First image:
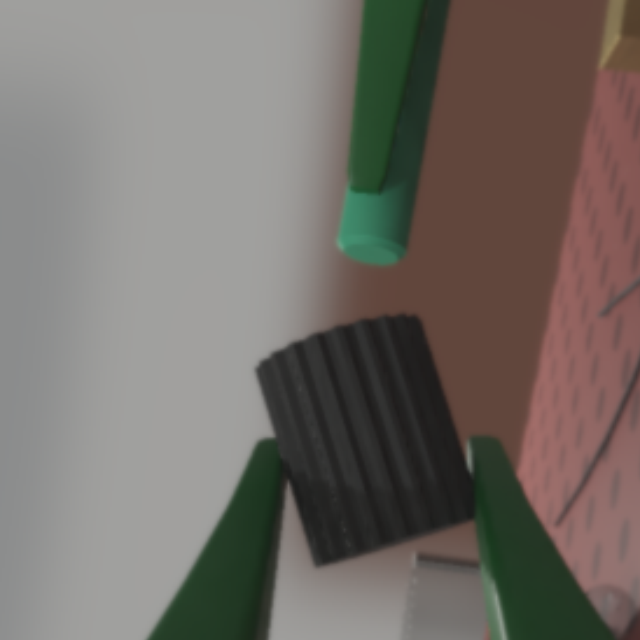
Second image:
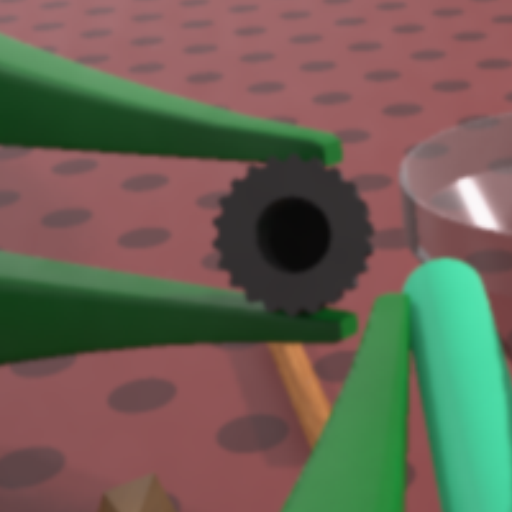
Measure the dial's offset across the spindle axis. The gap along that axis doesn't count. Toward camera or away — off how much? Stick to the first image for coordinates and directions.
16 mm toward the camera.
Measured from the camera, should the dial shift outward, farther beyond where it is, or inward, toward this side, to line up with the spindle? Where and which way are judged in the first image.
Outward
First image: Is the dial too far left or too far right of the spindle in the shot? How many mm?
Left, 2 mm
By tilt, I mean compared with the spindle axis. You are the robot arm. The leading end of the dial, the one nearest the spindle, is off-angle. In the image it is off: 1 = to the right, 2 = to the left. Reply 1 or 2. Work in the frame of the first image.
2
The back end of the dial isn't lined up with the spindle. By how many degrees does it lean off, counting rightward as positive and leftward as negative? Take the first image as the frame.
+27°
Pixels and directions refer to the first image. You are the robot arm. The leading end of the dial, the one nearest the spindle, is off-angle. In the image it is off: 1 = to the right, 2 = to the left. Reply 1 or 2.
2
